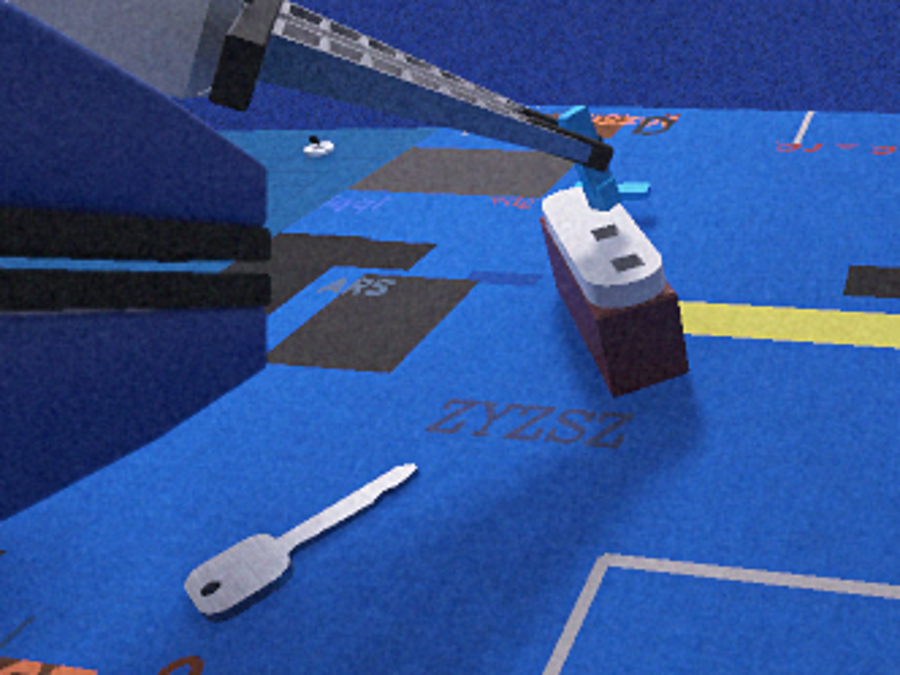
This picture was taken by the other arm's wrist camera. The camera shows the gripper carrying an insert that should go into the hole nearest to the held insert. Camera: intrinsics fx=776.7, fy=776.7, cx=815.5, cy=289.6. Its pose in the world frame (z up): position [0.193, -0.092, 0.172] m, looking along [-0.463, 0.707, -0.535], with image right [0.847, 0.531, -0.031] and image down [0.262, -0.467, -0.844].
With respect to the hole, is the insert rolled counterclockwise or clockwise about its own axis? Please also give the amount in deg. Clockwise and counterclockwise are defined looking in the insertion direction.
Can't tell exactly from this view: somewhere between 2 degrees counterclockwise and 55 degrees counterclockwise. A closer look or another angle would help.
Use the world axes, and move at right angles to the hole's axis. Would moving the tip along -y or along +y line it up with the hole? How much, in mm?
-y, 3 mm
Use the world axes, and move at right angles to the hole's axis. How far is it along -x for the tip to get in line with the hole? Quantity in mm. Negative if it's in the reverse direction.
-1
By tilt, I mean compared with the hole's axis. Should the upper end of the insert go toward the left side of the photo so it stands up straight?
No
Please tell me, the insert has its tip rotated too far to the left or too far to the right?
Too far to the right.
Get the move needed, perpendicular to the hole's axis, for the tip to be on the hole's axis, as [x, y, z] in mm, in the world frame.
[1.1, -3.2, 0.0]
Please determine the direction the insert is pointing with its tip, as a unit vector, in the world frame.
[0.11, 0.10, -0.99]
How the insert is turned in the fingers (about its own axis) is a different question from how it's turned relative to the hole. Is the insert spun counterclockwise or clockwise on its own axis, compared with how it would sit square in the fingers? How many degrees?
Can't tell exactly from this view: somewhere between 7 degrees clockwise and 45 degrees counterclockwise. I'd look again from closer, or from another side.
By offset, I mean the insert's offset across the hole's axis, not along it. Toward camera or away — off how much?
3 mm away from the camera.
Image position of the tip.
(606, 205)
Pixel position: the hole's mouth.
(606, 232)
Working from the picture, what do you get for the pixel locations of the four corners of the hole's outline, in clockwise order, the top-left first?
(589, 230), (615, 223), (623, 234), (596, 241)
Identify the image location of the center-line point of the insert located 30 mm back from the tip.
(573, 114)
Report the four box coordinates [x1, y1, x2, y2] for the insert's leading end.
[590, 198, 623, 212]
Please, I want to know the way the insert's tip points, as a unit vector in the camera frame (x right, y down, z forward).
[0.18, 0.81, 0.55]
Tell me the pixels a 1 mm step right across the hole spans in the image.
3.3
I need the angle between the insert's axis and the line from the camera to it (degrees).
66 degrees
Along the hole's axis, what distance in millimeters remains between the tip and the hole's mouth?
8 mm
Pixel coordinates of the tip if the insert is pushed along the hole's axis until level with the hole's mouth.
(611, 227)
